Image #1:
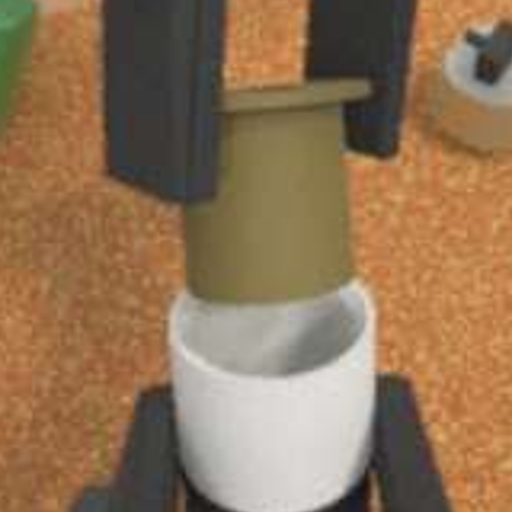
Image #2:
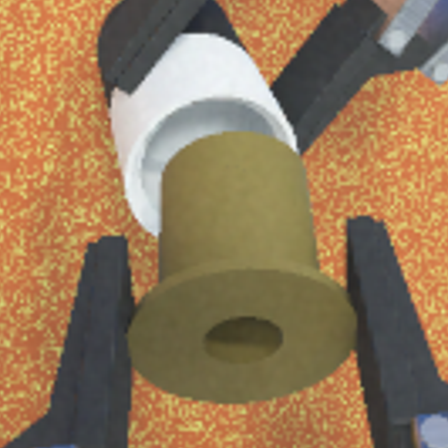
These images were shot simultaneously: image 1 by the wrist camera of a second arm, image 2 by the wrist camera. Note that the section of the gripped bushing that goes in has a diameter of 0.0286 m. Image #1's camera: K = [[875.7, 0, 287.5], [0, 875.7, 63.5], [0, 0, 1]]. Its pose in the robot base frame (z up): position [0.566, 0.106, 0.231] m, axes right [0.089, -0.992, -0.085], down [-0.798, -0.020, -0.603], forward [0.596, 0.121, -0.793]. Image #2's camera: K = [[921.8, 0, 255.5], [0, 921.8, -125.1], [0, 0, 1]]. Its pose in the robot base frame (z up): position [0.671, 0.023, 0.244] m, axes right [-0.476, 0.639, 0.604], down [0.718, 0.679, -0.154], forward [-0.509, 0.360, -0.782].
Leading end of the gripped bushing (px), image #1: [271, 280]
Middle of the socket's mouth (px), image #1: [271, 313]
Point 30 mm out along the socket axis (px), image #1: [266, 160]
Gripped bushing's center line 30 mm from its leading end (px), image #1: [256, 103]
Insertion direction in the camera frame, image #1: [0.02, 0.94, 0.35]
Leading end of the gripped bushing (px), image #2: [233, 182]
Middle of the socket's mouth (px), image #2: [213, 170]
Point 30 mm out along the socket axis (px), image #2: [250, 265]
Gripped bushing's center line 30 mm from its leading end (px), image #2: [242, 327]
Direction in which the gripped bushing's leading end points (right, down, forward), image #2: [-0.07, -0.53, 0.84]
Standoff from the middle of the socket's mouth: 0.0091 m
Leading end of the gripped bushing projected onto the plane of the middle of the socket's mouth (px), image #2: [223, 156]
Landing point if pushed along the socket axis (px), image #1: [273, 325]
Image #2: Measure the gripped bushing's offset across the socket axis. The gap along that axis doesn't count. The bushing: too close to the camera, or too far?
Too close
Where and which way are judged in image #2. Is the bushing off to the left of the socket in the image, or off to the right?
It's off to the right.
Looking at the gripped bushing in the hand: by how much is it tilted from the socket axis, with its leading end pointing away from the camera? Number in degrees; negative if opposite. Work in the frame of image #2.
-13.3
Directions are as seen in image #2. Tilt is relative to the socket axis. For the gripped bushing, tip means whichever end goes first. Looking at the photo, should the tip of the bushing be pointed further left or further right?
It should be pointed further left.
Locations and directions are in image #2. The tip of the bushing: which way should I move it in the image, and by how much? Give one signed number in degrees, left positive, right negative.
15.2°
